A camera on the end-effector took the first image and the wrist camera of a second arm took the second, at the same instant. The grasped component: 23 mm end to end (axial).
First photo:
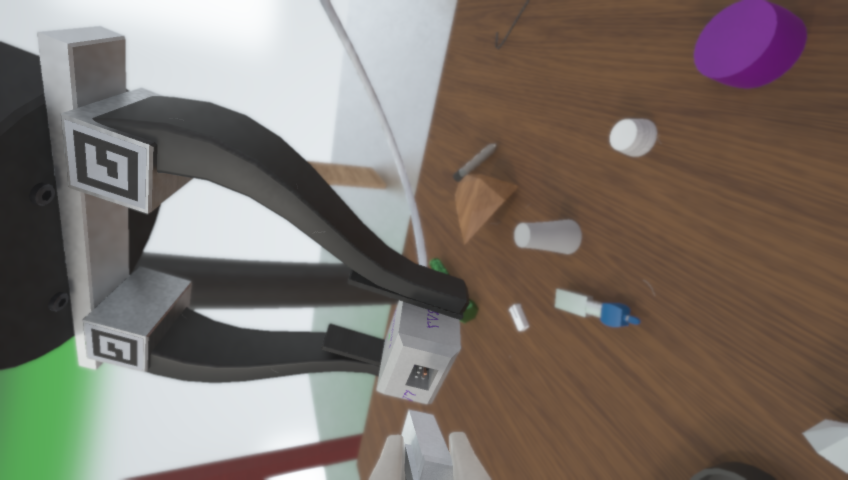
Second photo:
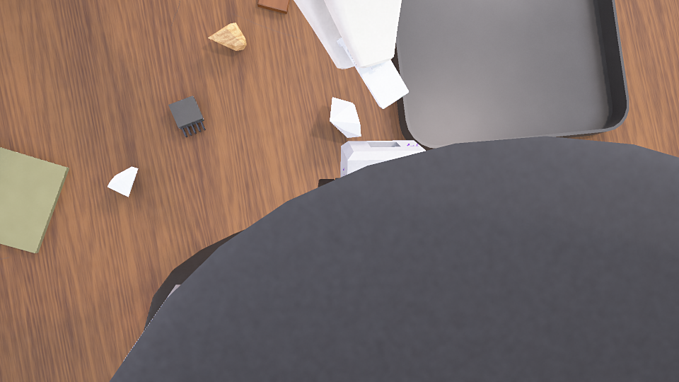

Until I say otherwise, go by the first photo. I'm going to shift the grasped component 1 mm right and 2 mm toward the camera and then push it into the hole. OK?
Not yet. Tilt the grasped component's tail end 11° left and 32° away from the camera, pivoting on its tip. Then make that move, and slide it straight in.
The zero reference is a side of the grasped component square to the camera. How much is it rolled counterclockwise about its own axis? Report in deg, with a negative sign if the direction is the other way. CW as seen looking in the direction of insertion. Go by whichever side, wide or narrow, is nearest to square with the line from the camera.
-33
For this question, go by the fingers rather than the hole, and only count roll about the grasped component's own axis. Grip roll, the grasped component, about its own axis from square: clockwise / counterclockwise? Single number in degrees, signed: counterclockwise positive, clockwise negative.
-19
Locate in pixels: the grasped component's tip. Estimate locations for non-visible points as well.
(415, 429)
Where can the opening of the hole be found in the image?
(421, 377)
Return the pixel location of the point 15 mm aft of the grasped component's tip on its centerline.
(426, 464)
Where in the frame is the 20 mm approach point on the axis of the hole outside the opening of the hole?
(417, 449)
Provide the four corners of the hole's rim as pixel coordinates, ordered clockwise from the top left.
(414, 364), (438, 370), (428, 390), (405, 385)
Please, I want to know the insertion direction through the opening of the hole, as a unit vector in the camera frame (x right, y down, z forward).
[0.06, -0.54, 0.84]
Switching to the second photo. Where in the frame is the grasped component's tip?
(394, 99)
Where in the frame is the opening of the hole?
(383, 144)
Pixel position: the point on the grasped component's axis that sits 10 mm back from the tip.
(376, 70)
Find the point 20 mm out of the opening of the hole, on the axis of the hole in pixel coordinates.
(387, 77)
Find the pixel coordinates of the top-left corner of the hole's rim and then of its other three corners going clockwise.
(367, 142), (396, 141), (401, 146), (370, 147)
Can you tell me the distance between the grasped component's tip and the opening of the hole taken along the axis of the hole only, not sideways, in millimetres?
14 mm
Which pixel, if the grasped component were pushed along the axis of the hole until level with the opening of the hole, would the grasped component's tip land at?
(391, 144)
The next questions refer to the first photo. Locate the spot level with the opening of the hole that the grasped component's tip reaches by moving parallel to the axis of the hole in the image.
(419, 383)
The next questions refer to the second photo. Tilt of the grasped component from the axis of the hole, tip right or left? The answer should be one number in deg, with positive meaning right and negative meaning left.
33
